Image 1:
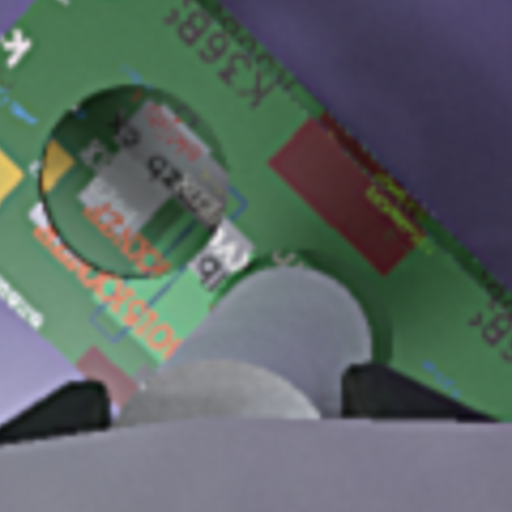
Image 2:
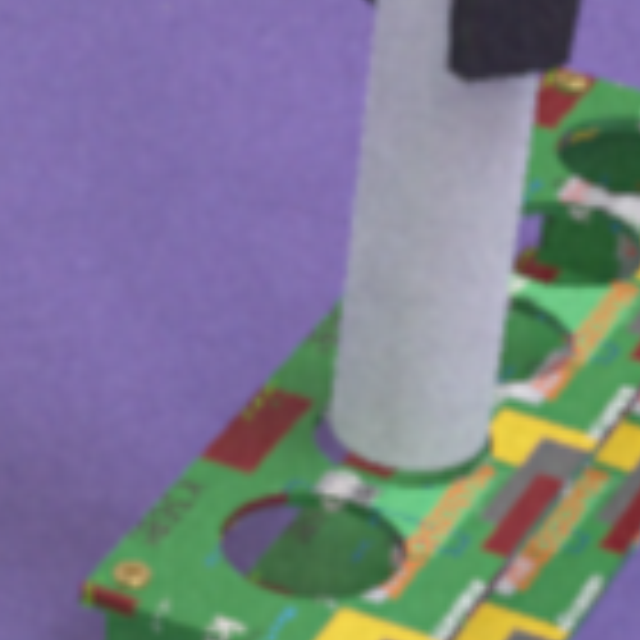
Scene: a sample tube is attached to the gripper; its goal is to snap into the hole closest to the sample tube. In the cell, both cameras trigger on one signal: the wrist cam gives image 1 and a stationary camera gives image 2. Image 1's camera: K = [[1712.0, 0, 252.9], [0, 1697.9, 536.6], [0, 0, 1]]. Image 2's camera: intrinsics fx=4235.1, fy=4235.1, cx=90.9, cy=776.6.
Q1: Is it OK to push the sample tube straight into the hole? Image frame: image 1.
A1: Yes. It's lined up and straight, so push it straight in.

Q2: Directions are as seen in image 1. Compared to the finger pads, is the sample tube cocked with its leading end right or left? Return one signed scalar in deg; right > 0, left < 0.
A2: 8

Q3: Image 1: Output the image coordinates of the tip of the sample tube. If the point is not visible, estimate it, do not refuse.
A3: [289, 347]

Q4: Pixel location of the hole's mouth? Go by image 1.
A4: [297, 343]

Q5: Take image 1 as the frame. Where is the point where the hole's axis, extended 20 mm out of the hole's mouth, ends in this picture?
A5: [286, 367]

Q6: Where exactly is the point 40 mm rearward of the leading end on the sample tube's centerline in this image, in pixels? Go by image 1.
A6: [260, 400]

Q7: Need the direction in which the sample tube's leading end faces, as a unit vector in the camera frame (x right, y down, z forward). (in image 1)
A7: [0.11, -0.27, 0.96]

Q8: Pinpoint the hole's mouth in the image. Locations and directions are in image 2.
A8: [403, 437]

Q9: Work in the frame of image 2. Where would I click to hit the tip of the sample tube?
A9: [408, 430]

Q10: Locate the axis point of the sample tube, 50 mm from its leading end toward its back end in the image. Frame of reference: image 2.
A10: [445, 137]

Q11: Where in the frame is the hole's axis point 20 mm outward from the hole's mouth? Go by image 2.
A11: [417, 323]

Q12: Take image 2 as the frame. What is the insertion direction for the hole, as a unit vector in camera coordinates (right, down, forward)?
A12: [-0.06, 0.78, 0.62]

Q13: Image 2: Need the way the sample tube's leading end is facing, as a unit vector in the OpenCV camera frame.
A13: [-0.06, 0.78, 0.62]

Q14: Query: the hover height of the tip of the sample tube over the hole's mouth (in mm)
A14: 2 mm

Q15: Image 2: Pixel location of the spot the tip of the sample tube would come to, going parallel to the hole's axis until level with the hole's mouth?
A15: [407, 440]

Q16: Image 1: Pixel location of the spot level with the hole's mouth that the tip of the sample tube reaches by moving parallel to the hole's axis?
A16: [290, 345]
